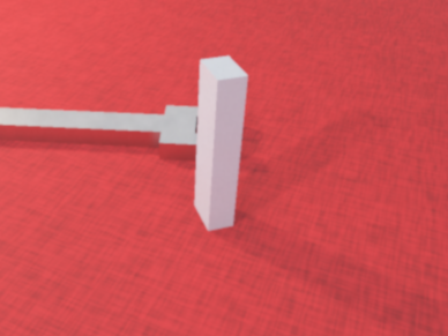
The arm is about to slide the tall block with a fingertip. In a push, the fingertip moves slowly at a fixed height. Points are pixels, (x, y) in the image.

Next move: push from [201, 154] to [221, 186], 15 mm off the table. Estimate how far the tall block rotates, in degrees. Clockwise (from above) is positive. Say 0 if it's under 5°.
26
